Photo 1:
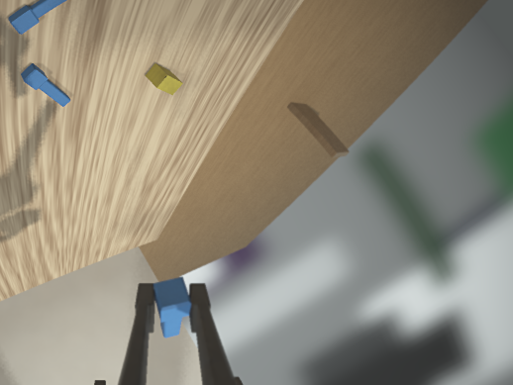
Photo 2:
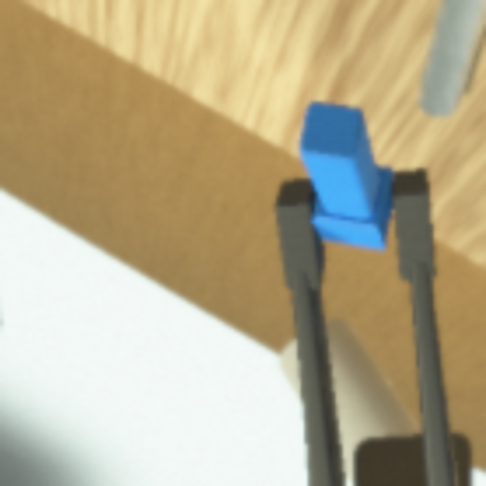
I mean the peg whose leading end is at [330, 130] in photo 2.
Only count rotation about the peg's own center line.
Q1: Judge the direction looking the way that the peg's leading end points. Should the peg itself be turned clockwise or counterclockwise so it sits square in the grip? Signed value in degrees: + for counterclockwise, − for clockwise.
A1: -14

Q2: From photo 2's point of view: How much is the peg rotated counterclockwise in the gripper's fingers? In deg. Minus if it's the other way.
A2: -14
